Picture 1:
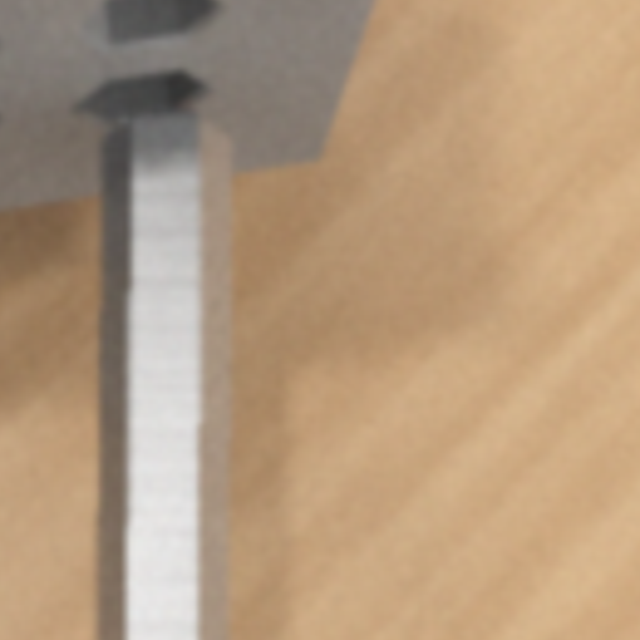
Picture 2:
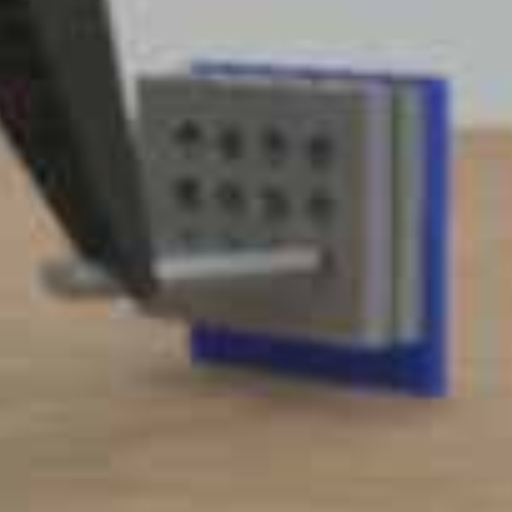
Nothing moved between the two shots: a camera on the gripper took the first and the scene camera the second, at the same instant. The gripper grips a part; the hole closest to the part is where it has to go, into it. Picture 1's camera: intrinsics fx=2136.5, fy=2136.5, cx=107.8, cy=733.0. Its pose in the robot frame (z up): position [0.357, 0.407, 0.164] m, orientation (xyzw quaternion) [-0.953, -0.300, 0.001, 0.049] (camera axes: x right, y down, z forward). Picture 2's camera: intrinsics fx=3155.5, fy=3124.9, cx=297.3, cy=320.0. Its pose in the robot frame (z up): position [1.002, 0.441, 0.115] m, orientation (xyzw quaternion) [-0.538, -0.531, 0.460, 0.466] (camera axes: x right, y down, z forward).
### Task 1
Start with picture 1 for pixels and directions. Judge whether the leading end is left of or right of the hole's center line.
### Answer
Right

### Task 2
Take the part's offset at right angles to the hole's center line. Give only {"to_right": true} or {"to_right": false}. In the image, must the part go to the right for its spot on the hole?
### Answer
{"to_right": false}

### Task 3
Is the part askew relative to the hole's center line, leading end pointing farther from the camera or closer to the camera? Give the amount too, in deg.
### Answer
2 degrees farther

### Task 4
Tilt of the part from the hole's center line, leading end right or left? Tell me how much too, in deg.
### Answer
10 degrees right

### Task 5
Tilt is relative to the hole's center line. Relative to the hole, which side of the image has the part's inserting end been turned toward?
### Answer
Right
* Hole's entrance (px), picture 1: (141, 100)
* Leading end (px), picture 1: (166, 130)
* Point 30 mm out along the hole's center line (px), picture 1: (220, 549)
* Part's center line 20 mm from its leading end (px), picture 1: (164, 432)
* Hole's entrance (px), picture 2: (317, 265)
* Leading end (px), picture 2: (314, 265)
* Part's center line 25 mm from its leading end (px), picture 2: (216, 272)
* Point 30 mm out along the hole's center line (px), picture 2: (217, 278)
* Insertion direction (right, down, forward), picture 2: [0.70, -0.10, 0.70]
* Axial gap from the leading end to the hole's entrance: 2.4 mm
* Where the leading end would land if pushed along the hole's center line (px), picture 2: (322, 264)
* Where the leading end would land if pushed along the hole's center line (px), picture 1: (160, 94)

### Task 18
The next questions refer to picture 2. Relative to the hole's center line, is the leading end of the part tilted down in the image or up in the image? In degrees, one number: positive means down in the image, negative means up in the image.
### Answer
2

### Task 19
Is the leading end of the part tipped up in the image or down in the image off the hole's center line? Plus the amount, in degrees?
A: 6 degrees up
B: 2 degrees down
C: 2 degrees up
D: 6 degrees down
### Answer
B
